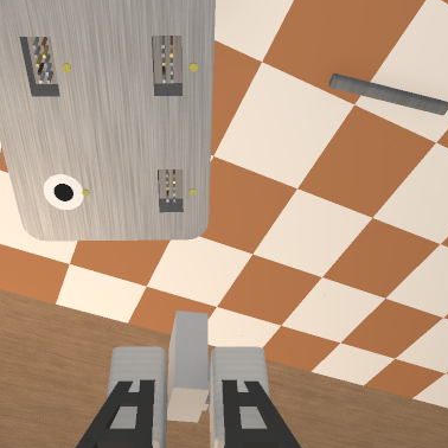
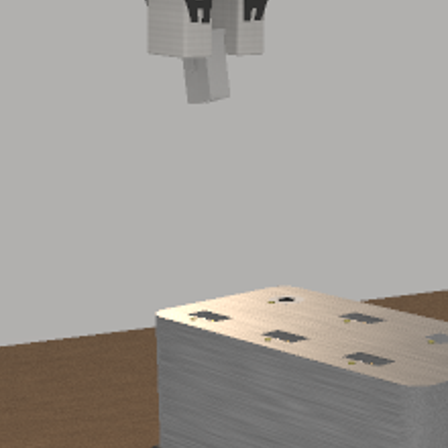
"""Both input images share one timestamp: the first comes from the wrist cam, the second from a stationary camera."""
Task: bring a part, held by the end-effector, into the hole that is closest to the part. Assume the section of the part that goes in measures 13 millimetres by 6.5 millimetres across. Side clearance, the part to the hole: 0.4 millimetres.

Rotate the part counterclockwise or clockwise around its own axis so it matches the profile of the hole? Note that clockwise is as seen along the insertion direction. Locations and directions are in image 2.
Counterclockwise
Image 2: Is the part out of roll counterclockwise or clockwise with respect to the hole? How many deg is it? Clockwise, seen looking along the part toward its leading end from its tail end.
8 degrees clockwise
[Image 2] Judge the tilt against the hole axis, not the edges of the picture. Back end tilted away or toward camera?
away
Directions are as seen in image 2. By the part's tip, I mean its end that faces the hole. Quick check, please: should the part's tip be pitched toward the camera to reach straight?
No
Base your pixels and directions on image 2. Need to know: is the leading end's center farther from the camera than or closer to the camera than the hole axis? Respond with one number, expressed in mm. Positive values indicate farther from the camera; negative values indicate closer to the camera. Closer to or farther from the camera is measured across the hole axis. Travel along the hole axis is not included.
-7.8
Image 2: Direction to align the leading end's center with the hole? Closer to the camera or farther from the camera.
Farther
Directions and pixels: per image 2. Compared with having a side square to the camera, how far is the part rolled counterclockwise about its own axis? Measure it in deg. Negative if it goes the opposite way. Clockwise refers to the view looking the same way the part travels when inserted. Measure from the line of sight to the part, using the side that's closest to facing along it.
31
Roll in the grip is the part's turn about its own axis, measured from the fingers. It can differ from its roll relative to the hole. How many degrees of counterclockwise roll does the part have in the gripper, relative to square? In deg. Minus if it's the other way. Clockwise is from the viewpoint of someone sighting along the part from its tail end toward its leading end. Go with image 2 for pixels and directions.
-8
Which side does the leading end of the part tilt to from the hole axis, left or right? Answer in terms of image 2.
Right
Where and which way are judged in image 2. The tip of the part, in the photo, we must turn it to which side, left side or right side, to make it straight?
left
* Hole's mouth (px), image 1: [170, 191]
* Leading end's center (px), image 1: [187, 328]
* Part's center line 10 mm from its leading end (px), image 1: [187, 369]
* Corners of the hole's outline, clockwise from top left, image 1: [157, 169], [183, 169], [183, 212], [159, 212]
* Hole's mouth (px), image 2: [210, 316]
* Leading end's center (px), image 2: [209, 100]
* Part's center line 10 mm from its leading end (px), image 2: [204, 64]
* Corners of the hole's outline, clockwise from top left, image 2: [186, 314], [205, 310], [233, 318], [215, 322]
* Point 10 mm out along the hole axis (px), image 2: [209, 283]
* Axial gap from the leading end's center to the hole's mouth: 64.5 mm
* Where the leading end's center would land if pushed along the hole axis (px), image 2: [214, 322]
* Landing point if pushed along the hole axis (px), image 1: [184, 169]
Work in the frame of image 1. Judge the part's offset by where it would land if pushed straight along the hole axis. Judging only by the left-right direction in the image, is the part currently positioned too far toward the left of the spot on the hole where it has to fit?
No
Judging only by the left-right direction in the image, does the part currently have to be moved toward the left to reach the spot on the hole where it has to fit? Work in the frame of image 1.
Yes
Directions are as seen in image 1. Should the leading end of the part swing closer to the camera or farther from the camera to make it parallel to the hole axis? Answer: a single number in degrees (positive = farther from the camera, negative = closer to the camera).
11
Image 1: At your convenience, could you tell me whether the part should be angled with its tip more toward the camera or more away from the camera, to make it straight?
Away
